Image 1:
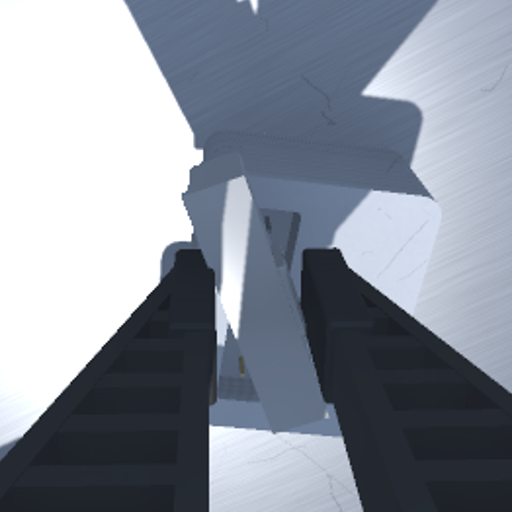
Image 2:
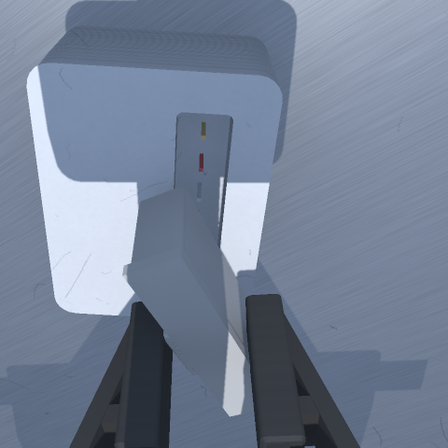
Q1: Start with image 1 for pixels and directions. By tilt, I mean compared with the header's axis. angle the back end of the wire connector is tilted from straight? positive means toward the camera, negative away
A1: +6°

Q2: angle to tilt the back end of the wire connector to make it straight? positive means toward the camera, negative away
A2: -6°

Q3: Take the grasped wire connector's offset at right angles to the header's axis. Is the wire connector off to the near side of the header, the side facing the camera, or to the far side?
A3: near

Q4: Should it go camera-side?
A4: No.

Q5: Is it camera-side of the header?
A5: Yes.

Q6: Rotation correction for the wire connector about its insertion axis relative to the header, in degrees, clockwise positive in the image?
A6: +27

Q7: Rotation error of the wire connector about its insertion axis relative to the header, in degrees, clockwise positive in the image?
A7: -27

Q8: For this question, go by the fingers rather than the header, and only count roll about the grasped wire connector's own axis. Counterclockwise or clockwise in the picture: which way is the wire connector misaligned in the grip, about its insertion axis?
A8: counterclockwise
